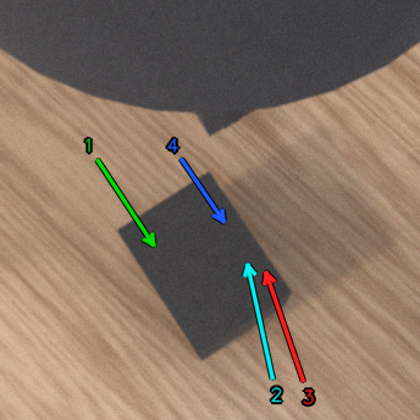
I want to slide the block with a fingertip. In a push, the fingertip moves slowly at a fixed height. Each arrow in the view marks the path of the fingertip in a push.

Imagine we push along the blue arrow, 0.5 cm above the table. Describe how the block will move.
It slides, and turns clockwise by about 15° (seen from above).

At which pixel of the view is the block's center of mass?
[205, 270]

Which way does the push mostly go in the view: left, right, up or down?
down

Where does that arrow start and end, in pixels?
From [181, 159] to [223, 221]
